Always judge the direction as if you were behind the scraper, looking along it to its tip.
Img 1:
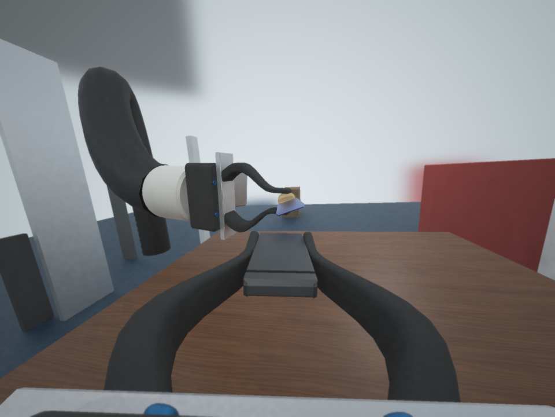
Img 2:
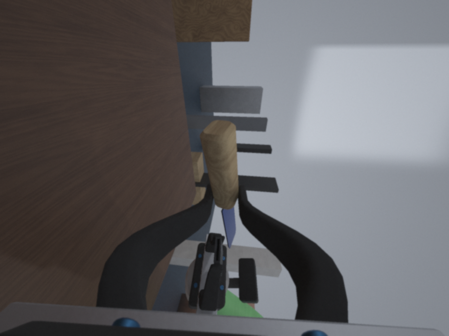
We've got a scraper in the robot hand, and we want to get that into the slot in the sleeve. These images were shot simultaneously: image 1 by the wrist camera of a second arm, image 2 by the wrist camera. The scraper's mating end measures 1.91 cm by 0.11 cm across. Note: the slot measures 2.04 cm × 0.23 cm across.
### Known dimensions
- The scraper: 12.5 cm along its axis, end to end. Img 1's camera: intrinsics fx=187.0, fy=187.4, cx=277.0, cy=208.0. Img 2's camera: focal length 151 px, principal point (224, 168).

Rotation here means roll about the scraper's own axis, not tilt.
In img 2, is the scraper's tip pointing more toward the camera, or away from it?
away

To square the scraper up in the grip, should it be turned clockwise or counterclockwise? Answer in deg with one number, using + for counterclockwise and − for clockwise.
20.4
